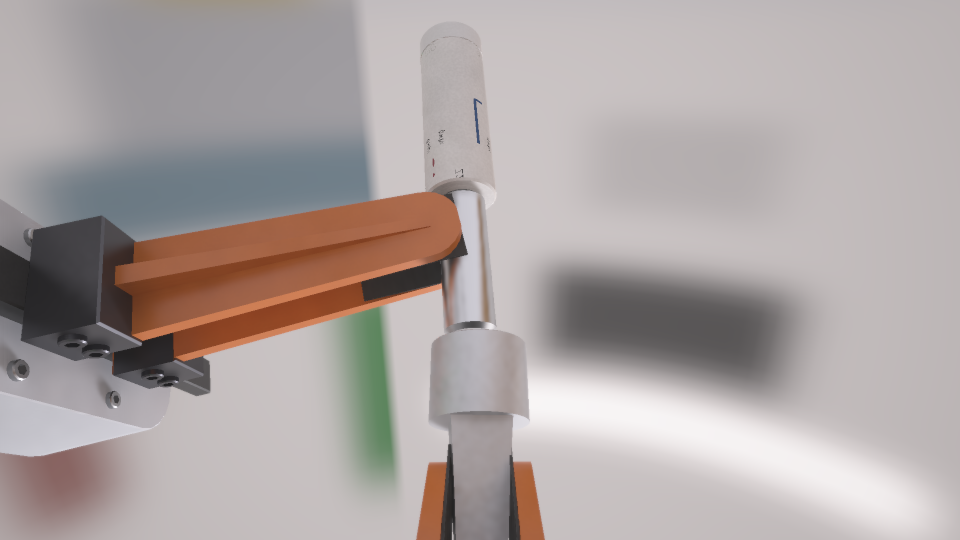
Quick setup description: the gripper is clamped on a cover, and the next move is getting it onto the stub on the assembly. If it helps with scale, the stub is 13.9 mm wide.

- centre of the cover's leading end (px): [478, 346]
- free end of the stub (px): [470, 335]
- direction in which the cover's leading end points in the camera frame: [-0.01, -0.88, 0.47]
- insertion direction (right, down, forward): [-0.07, -0.90, 0.43]
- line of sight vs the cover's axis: 70°
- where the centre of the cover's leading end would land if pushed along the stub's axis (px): [477, 324]
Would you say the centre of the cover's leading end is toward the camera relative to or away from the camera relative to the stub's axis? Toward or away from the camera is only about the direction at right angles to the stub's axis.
toward
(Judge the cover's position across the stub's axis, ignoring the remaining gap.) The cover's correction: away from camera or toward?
Away from the camera.
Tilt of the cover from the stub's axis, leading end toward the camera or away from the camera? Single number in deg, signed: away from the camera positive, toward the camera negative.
3
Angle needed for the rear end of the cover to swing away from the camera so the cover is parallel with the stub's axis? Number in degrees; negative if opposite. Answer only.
3
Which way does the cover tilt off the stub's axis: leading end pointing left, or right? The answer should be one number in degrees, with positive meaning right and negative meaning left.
4
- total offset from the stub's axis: 7.9 mm
